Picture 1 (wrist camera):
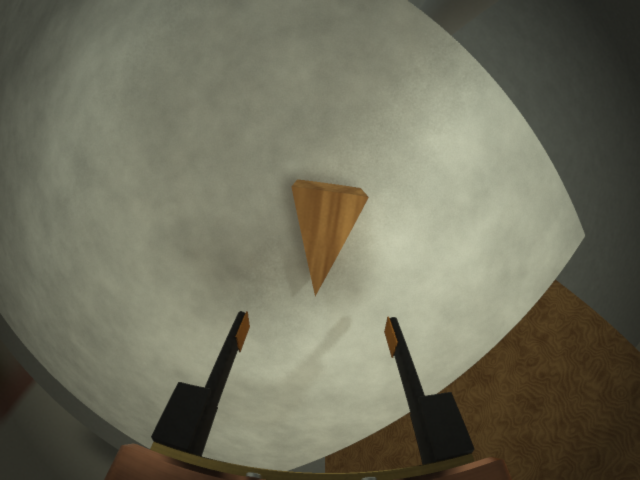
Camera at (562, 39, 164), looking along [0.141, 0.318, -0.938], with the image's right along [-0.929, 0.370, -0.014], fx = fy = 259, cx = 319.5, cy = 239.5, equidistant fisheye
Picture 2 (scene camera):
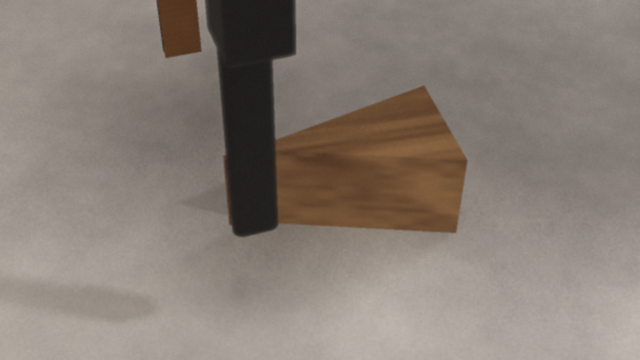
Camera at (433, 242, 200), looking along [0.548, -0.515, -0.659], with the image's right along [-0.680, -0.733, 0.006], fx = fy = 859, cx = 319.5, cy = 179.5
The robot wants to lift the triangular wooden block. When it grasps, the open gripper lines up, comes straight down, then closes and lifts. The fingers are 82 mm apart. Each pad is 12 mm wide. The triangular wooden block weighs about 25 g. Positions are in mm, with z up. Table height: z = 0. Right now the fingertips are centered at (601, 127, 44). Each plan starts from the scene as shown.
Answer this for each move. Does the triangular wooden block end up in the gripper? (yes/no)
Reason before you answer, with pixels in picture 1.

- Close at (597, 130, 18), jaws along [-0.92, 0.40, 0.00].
Open fingertips: (265, 297) and (384, 301)
Their height above the table: 18 mm
Way in: clear.
Between the pads: nothing. They close 5 mm to the side of it.
Answer: no

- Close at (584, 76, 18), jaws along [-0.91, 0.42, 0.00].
Open fingertips: (244, 218) and (380, 225)
Their height above the table: 18 mm
Way in: clear.
The fingers overlap it by 14 mm from their tips.
Width at the pads: 30 mm
Once gripped, the pads press on it about 20° from head-on.
Weight: about 25 g
Center of mass: (324, 222), 1 mm horizontally from the middle of where it's gripped
The pads can hold that.
Answer: yes

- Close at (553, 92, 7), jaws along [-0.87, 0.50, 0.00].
Open fingertips: (304, 213) and (425, 232)
Their height above the table: 7 mm
Way in: a finger hits the triangular wooden block at (300, 228).
Answer: no
